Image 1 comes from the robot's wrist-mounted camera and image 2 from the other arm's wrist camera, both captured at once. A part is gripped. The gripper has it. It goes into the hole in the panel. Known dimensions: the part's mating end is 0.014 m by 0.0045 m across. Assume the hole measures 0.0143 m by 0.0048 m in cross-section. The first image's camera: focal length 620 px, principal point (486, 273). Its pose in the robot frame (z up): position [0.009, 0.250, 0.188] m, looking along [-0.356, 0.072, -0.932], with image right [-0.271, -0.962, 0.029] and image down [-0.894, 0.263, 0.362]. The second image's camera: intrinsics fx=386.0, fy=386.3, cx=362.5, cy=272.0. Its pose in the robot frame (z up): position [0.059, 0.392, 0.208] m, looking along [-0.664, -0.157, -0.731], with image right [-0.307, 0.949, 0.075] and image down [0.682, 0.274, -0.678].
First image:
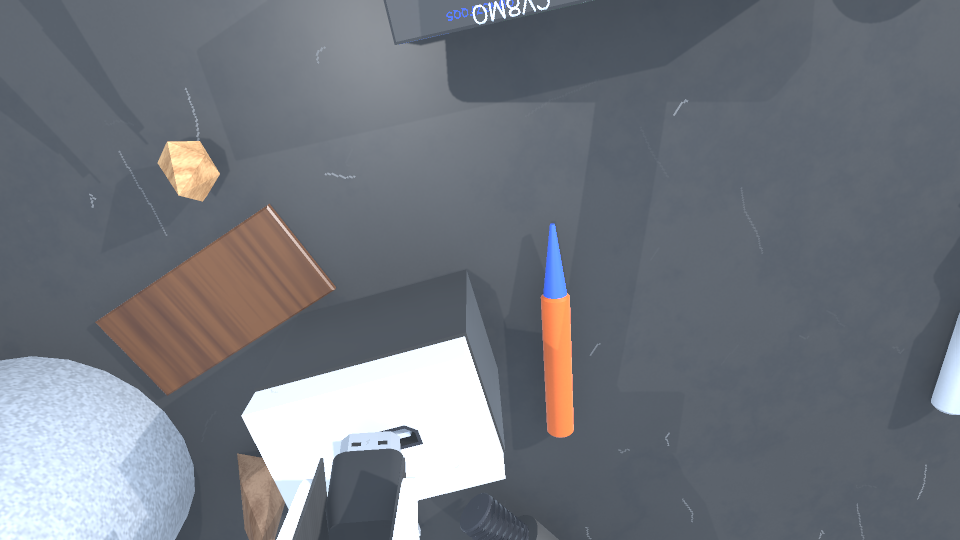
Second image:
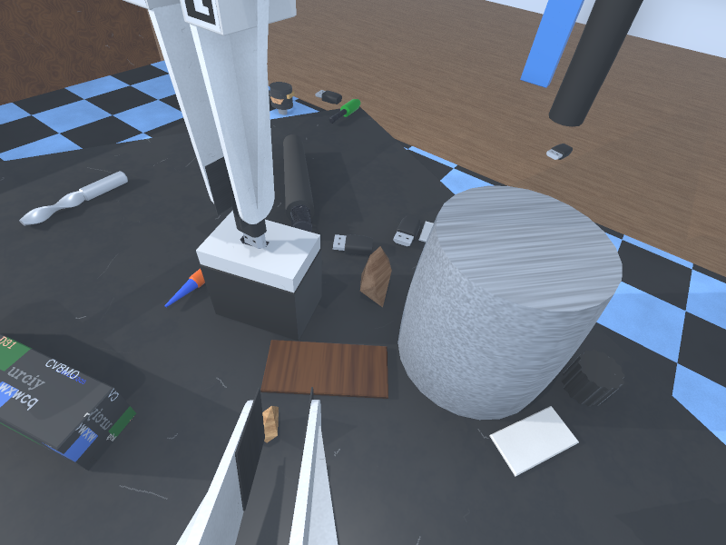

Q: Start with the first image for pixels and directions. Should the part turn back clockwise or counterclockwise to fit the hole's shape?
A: counterclockwise
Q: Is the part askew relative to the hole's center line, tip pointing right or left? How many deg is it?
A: 6° left
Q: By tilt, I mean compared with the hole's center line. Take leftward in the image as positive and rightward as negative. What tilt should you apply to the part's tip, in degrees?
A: -6°
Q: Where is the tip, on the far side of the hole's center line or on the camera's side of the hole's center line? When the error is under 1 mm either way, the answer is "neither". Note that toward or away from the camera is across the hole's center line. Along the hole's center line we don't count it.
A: camera's side
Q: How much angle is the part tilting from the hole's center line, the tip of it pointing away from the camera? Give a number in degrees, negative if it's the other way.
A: -2
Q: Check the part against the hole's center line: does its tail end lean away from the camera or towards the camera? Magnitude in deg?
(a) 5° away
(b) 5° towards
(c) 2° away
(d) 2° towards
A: c
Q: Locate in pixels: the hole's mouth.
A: (388, 441)
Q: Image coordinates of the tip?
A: (371, 439)
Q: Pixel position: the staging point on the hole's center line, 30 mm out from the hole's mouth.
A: (371, 530)
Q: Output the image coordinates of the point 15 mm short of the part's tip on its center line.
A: (367, 483)
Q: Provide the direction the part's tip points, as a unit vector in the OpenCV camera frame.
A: [-0.12, -0.42, 0.90]
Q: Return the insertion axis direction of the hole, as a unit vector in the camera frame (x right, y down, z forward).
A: [-0.03, -0.36, 0.93]
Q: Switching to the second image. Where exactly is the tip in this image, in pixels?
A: (254, 243)
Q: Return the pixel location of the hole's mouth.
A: (253, 242)
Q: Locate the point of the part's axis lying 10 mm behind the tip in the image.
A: (251, 228)
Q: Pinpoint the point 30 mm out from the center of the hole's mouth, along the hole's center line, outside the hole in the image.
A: (245, 198)
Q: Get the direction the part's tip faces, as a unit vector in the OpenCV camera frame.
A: [-0.03, 0.75, 0.66]
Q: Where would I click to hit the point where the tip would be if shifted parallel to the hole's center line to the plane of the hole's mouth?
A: (255, 247)
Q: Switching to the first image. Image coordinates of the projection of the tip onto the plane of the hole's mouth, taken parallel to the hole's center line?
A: (372, 431)
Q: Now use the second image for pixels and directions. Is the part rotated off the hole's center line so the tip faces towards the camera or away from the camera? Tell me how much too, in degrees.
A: 6° towards
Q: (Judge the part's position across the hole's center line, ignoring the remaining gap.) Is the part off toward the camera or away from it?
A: toward
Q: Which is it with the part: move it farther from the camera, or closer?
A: Move it farther from the camera, 5 mm.
